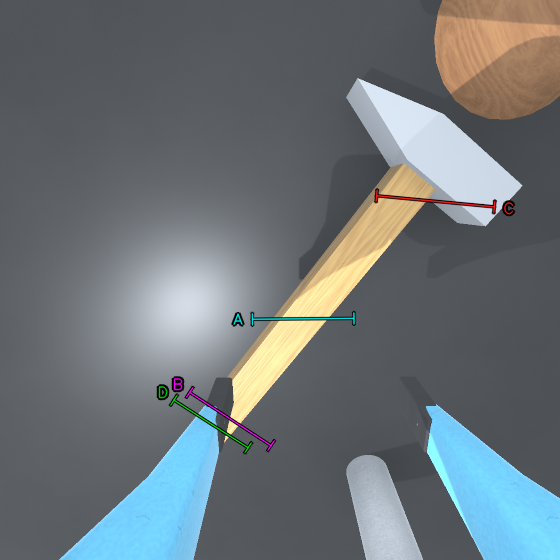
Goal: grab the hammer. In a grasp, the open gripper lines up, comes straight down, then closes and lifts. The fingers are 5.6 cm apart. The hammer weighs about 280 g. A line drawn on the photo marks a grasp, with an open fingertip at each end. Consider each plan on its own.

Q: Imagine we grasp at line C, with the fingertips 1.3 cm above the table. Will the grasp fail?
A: Yes.

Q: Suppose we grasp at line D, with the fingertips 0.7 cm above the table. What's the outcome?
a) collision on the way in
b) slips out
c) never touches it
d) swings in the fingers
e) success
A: d
